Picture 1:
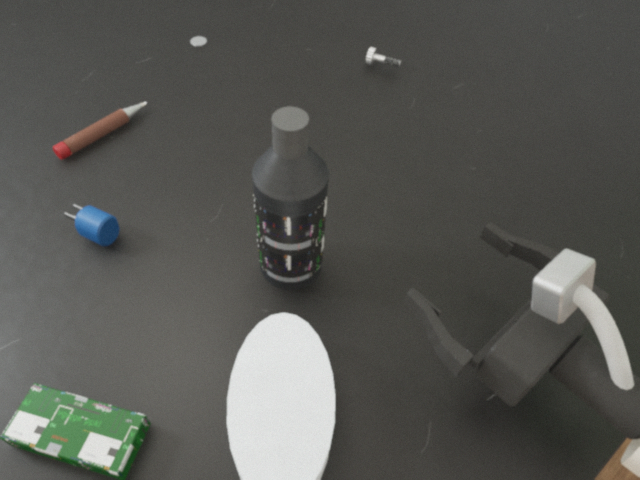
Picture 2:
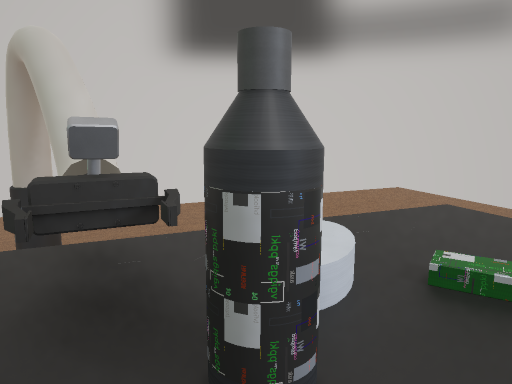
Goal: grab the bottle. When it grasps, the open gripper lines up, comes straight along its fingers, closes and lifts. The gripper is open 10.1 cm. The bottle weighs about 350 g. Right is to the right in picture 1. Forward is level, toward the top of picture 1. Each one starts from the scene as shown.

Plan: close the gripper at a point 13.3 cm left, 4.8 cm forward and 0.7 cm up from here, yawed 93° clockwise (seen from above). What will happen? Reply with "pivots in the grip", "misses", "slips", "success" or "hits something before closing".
success

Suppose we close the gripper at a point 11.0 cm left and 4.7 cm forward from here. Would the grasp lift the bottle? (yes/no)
no

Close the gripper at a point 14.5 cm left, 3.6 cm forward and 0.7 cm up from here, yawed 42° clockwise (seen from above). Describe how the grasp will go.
It's held firmly, and lifts cleanly.

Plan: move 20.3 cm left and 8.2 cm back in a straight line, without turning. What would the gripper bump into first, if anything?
Nothing

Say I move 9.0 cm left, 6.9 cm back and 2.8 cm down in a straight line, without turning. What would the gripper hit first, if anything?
The oval block
